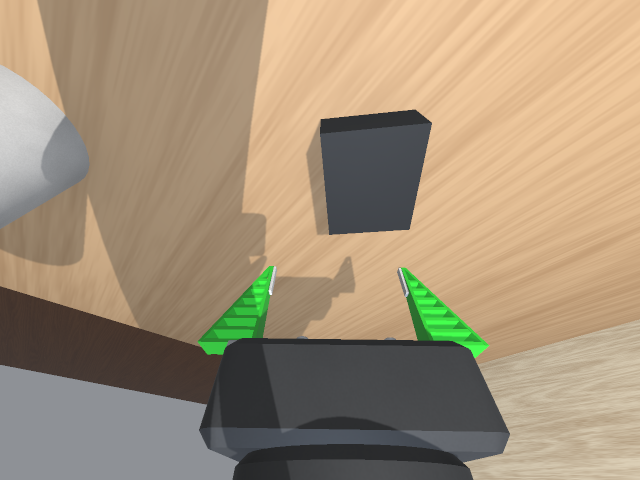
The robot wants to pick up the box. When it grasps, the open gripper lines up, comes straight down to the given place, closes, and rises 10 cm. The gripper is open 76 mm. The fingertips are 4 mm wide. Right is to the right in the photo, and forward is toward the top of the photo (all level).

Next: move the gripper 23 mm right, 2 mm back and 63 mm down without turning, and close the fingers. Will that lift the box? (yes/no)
yes

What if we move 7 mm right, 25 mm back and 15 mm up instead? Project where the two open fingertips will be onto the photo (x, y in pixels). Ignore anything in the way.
(288, 310) and (404, 311)

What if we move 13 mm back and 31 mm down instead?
(284, 248) and (384, 250)

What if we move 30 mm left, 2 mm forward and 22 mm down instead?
(238, 241) and (348, 242)

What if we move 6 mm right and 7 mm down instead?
(287, 260) and (404, 261)

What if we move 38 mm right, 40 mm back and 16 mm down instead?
(334, 286) and (429, 287)

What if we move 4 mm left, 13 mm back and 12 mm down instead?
(276, 267) and (383, 268)

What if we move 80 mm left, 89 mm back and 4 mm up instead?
(197, 337) and (284, 339)
